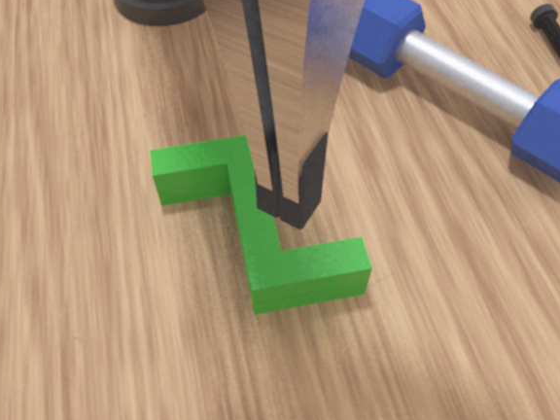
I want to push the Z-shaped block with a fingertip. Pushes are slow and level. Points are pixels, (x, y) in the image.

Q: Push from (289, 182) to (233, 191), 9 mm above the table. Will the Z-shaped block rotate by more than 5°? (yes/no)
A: yes
